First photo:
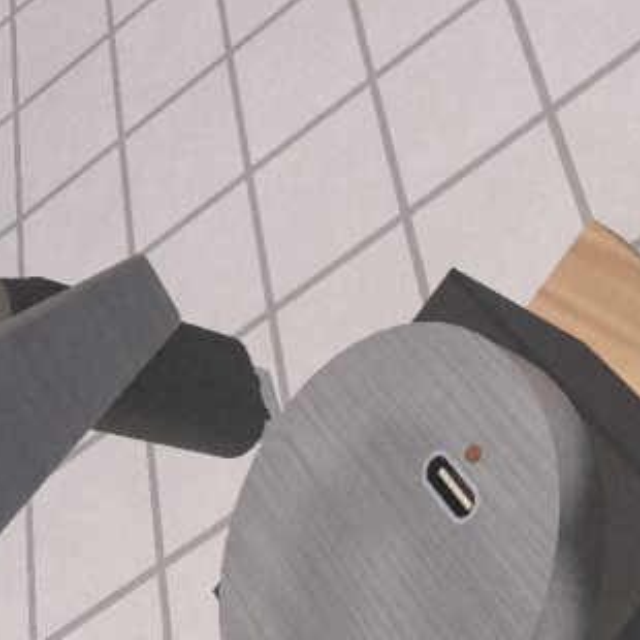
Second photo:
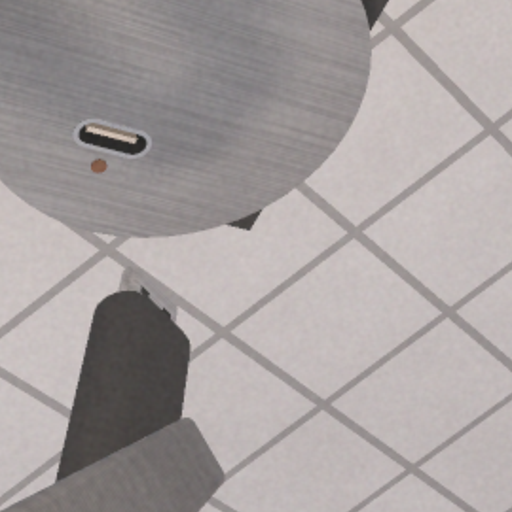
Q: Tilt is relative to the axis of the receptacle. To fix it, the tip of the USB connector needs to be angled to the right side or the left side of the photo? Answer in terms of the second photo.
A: It needs to be angled to the left side.
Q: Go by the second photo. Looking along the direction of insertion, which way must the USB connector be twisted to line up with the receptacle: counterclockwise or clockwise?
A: counterclockwise
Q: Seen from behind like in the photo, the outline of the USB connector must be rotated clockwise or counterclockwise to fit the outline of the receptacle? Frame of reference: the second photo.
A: counterclockwise
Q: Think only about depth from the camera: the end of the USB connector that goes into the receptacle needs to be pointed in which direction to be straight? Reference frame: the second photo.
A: Toward the camera
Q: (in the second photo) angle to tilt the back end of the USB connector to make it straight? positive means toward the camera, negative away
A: -9°
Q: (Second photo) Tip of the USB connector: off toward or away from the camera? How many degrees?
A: Away, 9°
